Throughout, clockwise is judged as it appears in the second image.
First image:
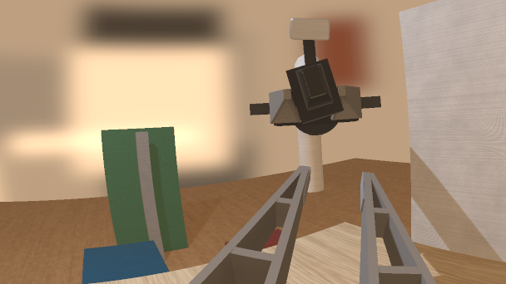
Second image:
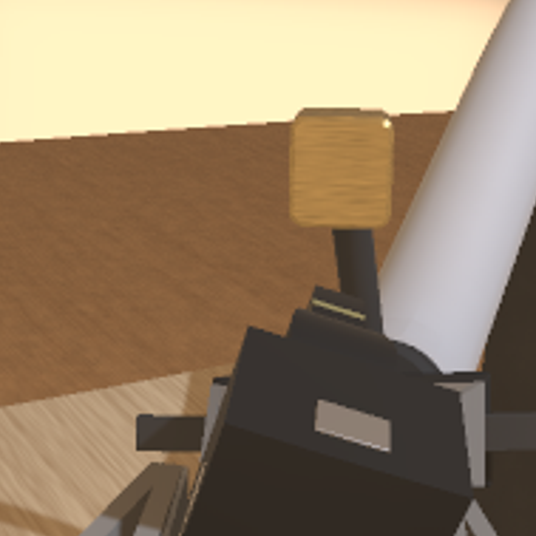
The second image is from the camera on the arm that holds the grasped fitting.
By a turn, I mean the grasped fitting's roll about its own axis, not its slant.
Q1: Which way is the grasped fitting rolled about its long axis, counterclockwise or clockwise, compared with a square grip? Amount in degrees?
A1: 14° clockwise

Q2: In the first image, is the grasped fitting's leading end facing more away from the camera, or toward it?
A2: Toward
